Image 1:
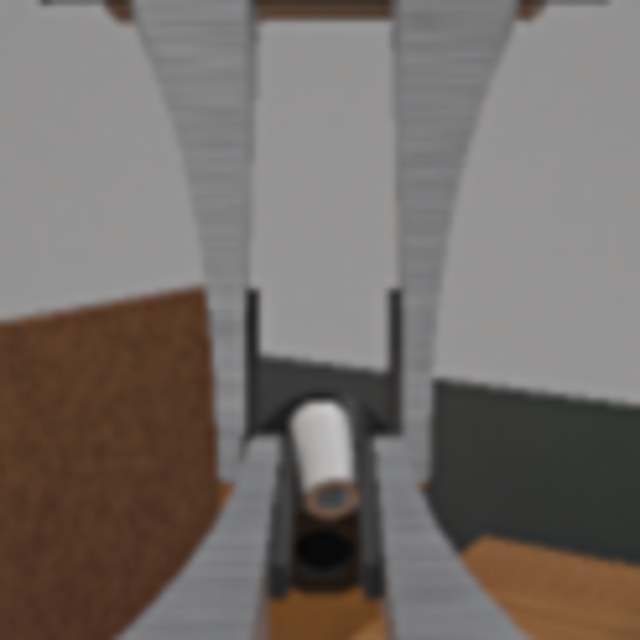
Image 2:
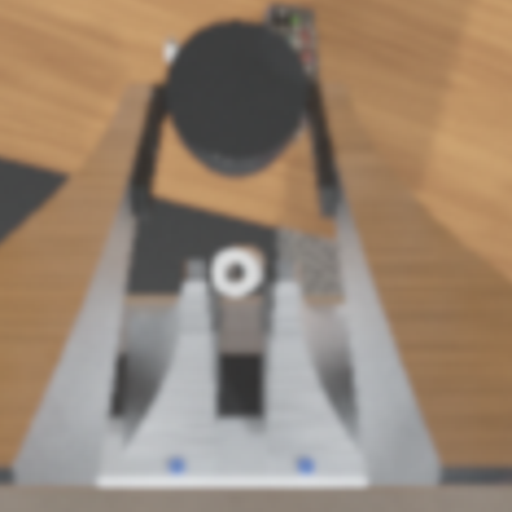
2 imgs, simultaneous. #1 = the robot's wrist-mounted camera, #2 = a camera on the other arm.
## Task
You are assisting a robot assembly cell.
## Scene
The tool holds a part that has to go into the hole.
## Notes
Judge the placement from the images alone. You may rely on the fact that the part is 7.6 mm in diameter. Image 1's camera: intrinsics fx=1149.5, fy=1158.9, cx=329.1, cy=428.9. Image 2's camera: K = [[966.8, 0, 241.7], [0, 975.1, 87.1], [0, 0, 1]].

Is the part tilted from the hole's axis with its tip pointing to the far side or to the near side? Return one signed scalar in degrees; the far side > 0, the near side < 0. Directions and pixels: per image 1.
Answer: -8
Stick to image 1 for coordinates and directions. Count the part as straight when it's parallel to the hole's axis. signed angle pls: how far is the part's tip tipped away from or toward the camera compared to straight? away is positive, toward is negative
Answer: -8°
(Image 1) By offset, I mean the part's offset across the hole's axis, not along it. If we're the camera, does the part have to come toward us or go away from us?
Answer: away from us
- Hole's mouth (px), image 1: [323, 553]
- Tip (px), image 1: [319, 423]
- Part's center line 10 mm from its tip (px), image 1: [328, 475]
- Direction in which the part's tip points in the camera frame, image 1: [-0.13, -0.70, 0.70]
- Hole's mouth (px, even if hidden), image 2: [236, 125]
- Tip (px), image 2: [234, 272]
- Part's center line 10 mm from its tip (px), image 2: [242, 268]
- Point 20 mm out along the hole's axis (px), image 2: [237, 146]
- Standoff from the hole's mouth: 1 mm
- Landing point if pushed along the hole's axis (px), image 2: [234, 272]
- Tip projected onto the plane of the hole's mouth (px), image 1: [319, 418]
